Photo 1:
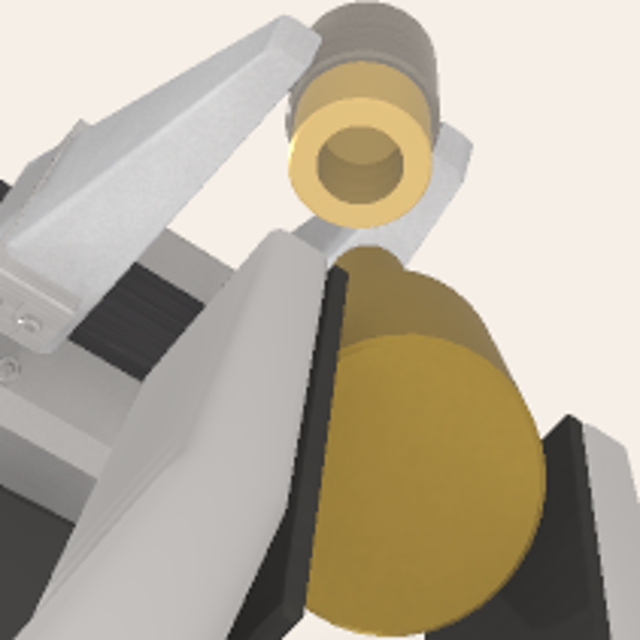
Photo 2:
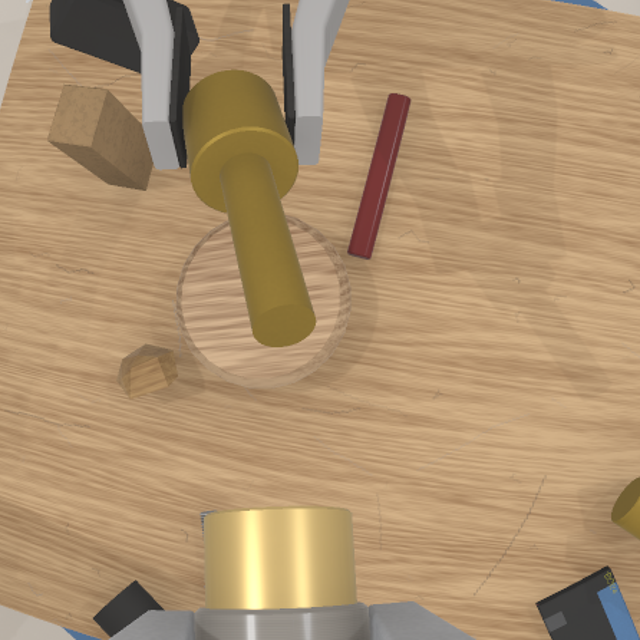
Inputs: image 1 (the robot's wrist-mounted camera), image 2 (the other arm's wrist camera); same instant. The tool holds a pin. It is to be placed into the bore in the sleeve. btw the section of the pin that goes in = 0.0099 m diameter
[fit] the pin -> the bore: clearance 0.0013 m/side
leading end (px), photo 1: [366, 286]
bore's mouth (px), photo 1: [360, 165]
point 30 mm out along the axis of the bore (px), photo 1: [352, 287]
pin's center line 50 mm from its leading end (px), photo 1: [391, 432]
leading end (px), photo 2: [284, 326]
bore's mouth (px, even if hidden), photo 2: [277, 514]
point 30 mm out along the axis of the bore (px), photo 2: [271, 316]
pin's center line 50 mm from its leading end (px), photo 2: [236, 139]
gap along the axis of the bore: 28.4 mm
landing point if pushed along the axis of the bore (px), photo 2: [291, 514]
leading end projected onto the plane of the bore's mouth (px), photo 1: [372, 171]
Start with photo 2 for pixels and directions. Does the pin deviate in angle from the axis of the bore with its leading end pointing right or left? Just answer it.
right
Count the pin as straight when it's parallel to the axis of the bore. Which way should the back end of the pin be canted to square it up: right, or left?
It should be canted right.
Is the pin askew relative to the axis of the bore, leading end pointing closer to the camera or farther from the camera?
closer
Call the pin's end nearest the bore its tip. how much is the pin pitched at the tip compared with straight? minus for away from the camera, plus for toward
+19°
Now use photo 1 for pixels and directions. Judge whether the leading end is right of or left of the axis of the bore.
right
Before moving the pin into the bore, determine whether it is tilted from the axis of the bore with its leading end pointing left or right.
left
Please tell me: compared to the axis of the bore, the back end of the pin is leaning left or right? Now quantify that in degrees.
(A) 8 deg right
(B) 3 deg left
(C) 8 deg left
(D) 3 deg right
D
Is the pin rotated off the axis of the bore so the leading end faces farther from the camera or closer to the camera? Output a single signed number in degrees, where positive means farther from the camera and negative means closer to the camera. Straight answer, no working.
21
